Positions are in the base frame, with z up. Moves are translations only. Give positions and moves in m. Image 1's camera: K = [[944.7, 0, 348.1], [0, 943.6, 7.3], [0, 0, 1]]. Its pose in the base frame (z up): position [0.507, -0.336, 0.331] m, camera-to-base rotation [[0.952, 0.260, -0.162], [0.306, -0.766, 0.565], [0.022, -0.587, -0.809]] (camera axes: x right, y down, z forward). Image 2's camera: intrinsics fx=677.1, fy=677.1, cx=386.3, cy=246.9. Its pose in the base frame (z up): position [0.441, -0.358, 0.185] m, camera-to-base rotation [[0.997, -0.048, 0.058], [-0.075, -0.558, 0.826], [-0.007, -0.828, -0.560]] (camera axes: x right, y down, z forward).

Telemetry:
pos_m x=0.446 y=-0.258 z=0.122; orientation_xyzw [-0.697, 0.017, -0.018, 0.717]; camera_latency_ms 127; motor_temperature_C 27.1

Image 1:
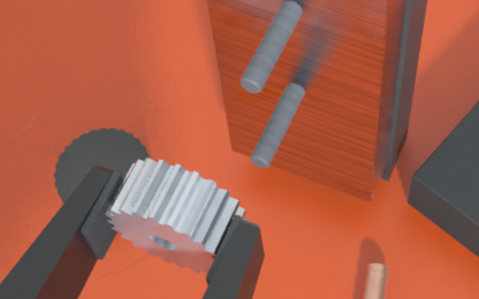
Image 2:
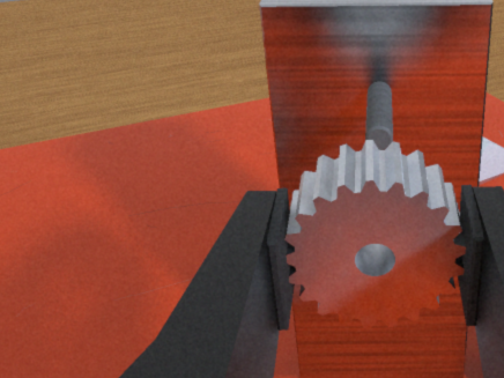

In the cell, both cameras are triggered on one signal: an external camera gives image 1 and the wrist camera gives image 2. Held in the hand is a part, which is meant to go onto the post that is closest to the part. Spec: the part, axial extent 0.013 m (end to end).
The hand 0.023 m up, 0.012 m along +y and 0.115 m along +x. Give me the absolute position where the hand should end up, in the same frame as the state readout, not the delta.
x=0.561 y=-0.246 z=0.145

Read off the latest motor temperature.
27.1 C

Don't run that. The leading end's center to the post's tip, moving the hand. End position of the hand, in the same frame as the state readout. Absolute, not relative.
x=0.449 y=-0.226 z=0.122
